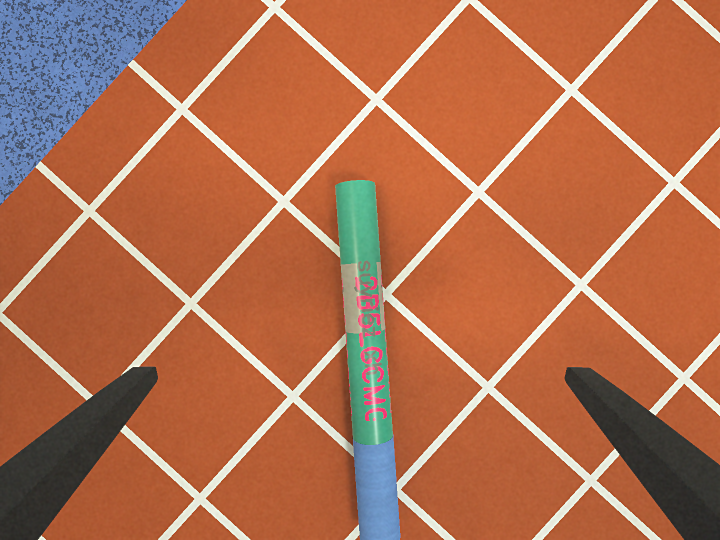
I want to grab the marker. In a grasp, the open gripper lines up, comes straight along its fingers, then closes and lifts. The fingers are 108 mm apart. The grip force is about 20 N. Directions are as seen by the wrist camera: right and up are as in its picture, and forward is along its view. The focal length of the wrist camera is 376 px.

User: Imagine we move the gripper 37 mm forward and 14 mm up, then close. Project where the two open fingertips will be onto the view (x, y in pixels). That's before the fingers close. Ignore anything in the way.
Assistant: [212, 305] and [509, 305]

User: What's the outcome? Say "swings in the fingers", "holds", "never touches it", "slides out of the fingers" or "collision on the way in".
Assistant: never touches it
